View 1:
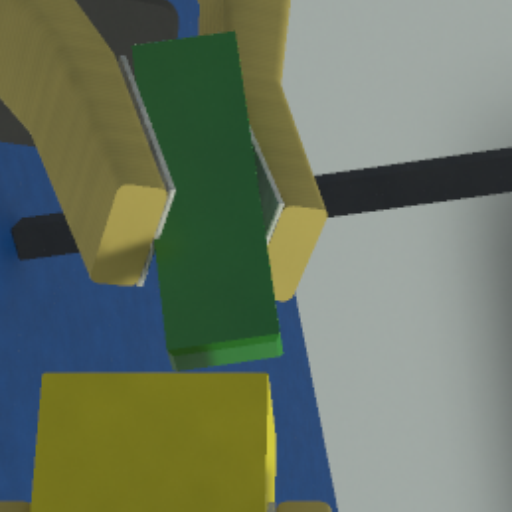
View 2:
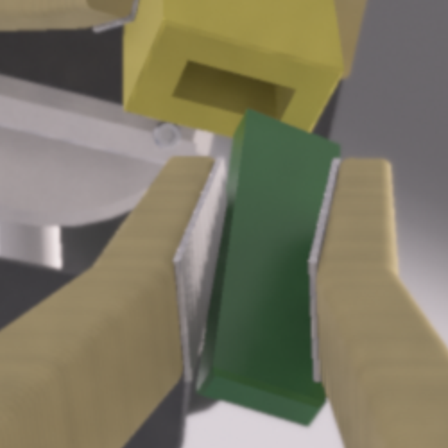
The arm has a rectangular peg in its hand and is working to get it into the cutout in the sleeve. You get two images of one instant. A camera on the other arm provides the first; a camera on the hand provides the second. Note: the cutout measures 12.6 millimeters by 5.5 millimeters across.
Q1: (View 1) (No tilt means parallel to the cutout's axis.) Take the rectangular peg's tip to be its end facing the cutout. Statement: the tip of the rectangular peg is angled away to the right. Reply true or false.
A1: true
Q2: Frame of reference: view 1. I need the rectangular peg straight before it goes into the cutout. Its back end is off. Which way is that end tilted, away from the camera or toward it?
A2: Away from the camera.
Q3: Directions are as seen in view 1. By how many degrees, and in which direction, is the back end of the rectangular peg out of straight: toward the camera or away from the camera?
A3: 2°, away from the camera
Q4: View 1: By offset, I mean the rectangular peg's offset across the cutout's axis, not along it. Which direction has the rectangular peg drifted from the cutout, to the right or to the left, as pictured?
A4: It has drifted to the right.
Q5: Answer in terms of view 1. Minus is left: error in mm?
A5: 5.8 mm
